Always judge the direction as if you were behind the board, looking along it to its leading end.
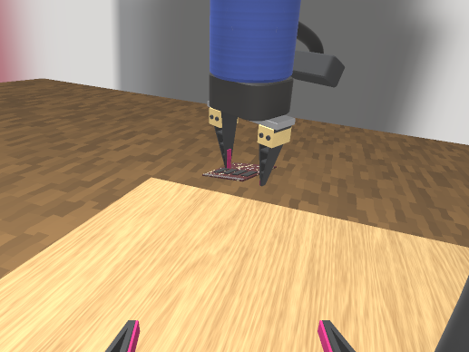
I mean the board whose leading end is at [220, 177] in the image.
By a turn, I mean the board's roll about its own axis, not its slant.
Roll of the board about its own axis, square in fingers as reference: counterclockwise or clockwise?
Clockwise
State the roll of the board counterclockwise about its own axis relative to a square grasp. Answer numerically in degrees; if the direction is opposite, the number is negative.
-16
